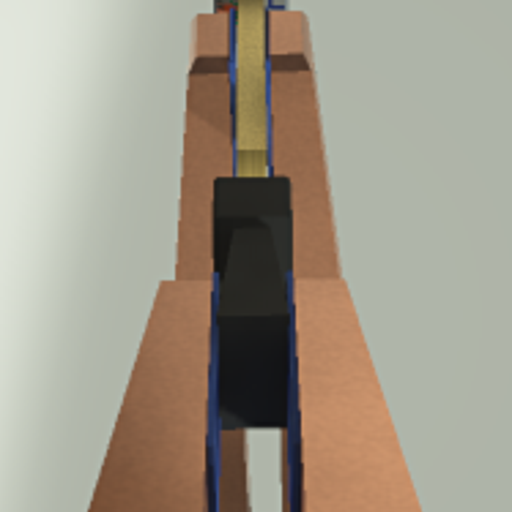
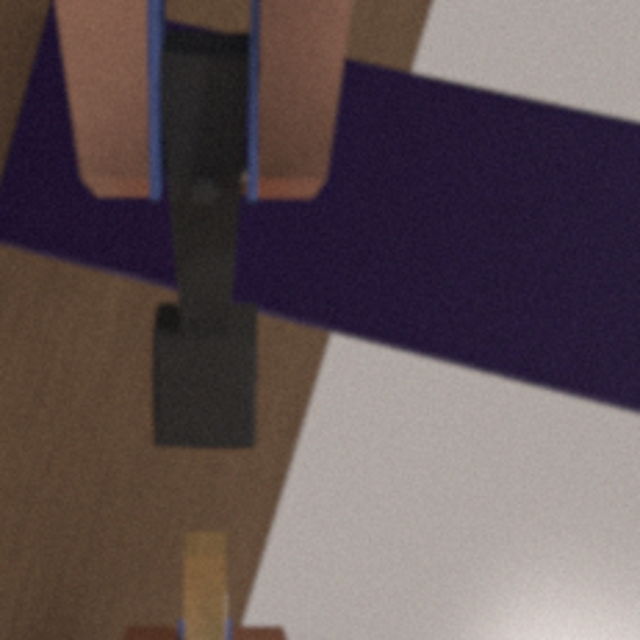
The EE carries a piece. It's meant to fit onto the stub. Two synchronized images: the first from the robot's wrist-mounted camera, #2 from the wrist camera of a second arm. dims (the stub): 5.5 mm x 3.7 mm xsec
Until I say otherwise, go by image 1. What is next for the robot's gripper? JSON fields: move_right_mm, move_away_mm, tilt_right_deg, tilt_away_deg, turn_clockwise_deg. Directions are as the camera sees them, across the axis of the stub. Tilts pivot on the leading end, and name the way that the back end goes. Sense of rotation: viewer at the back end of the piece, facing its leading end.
{"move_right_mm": 0.0, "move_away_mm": 0.0, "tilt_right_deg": 0, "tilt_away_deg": 0, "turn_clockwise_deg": 0}
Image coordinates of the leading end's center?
(252, 215)
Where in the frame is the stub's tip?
(252, 169)
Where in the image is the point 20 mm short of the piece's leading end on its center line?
(253, 307)
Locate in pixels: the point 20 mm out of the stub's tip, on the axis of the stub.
(252, 253)
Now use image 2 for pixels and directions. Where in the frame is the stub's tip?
(205, 544)
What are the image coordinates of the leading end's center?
(205, 427)
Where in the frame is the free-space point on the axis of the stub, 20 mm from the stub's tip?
(206, 333)
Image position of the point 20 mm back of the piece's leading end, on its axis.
(206, 199)
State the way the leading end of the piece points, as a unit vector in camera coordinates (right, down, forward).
[0.00, 0.87, 0.49]
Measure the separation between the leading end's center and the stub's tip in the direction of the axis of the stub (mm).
11.4
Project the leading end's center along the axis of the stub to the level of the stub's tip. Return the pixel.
(205, 544)
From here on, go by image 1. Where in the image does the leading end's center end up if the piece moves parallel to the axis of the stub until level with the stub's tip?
(252, 169)
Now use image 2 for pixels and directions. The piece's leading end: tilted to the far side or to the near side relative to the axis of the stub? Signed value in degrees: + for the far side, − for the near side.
0
